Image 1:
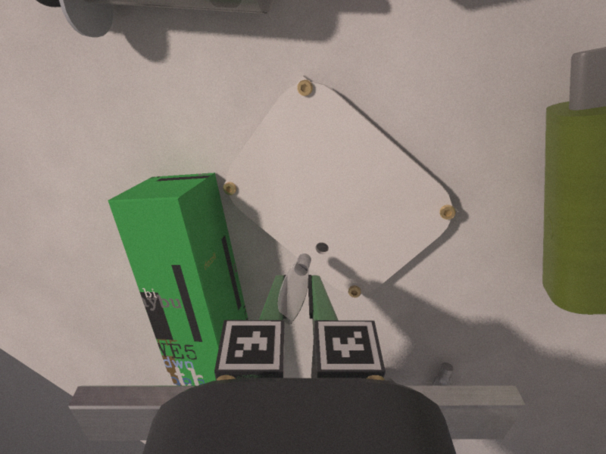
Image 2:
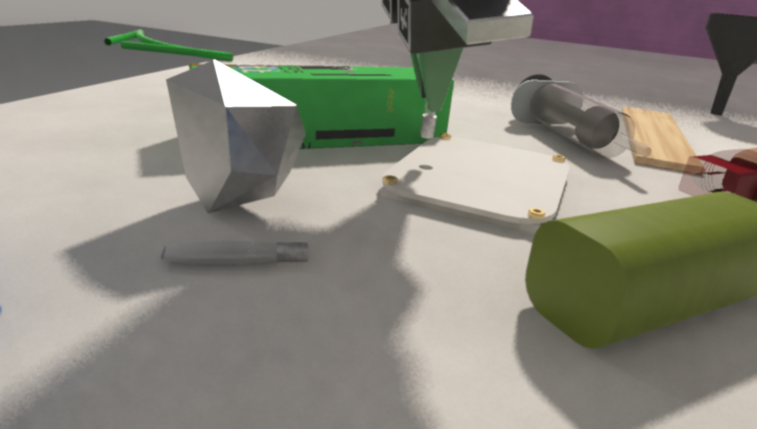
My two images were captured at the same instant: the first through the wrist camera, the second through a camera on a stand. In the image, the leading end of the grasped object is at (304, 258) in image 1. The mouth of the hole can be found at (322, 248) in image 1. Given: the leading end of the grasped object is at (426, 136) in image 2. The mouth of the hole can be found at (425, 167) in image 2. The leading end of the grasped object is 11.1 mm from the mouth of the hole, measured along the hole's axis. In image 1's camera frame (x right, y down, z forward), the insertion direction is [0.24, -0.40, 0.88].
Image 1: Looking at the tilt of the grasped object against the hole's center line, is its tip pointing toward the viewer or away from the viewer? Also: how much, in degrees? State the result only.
1° away
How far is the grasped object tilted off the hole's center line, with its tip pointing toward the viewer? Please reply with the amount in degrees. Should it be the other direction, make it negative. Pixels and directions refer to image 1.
-1
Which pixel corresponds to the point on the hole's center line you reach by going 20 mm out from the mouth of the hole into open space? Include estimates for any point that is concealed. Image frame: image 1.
(312, 273)
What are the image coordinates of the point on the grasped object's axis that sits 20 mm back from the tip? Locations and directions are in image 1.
(295, 287)
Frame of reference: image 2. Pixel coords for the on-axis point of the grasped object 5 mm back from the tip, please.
(428, 123)
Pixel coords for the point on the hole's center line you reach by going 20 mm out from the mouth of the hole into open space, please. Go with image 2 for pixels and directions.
(432, 117)
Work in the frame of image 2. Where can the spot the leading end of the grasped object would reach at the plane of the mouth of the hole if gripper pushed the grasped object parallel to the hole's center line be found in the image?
(423, 163)
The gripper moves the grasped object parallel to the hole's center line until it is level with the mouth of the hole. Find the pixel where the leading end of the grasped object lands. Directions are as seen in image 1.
(310, 245)
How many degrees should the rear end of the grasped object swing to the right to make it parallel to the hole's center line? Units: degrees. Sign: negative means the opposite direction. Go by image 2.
-1
